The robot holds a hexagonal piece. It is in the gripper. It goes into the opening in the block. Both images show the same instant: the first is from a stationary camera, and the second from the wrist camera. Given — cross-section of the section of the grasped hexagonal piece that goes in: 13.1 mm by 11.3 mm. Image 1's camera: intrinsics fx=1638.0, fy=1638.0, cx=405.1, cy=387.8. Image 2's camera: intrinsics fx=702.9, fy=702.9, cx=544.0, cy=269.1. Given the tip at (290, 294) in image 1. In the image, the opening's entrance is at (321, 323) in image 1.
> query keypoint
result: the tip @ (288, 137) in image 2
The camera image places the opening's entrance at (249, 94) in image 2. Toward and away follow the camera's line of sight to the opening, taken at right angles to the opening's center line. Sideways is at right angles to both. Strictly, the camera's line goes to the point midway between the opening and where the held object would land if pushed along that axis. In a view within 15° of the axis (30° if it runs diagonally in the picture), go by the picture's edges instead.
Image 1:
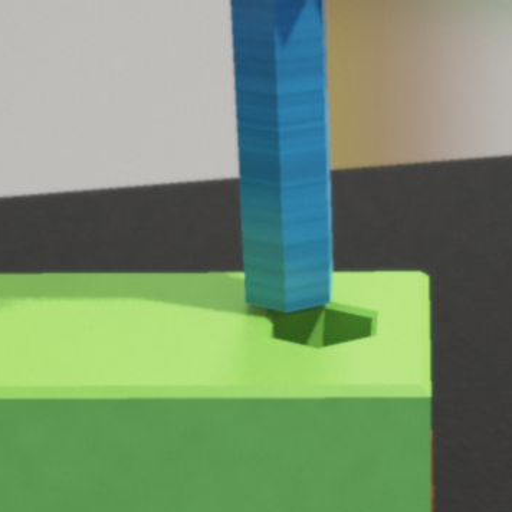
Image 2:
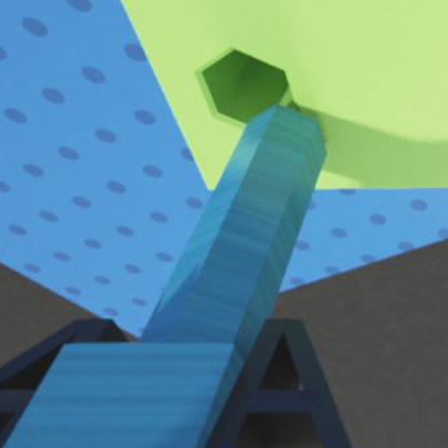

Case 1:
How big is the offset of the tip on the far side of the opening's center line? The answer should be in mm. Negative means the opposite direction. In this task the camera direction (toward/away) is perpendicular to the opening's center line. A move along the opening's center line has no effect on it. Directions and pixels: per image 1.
8
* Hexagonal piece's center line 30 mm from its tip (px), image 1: (281, 74)
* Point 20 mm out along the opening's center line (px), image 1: (316, 176)
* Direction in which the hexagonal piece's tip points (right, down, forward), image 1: [0.01, 0.91, 0.41]
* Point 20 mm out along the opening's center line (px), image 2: (207, 173)
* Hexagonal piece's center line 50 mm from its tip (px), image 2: (181, 391)
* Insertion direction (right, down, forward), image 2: [0.00, -0.72, 0.69]
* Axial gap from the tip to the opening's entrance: 1 mm
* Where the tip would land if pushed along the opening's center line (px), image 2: (290, 132)
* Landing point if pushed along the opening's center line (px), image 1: (290, 303)
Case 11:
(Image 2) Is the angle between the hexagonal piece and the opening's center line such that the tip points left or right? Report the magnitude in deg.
0 deg
